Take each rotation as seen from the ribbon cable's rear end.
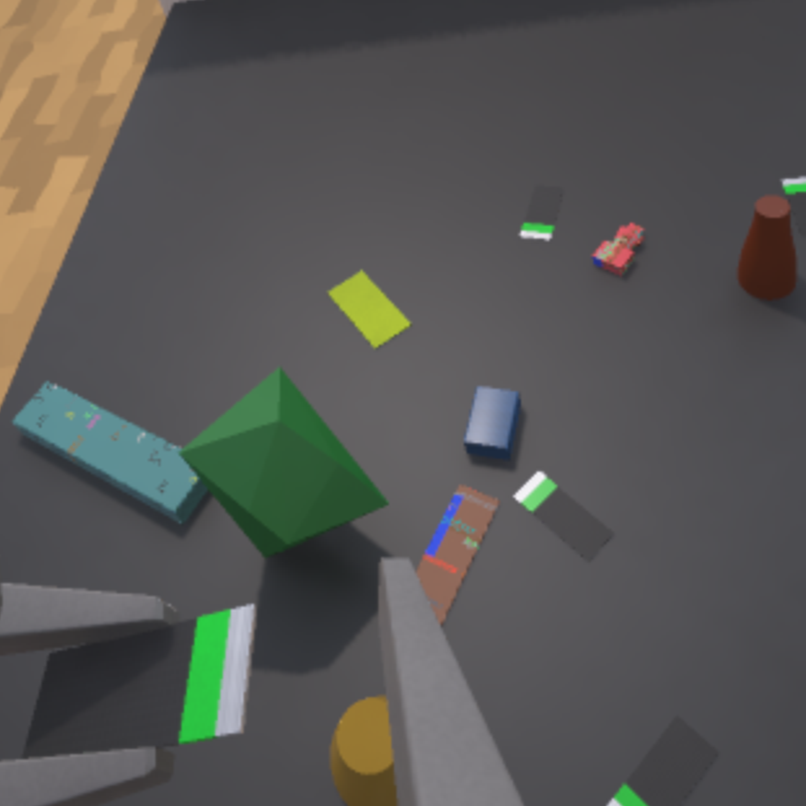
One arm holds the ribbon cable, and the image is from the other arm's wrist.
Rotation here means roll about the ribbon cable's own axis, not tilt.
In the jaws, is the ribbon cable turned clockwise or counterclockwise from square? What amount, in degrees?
Counterclockwise, 11.7 degrees
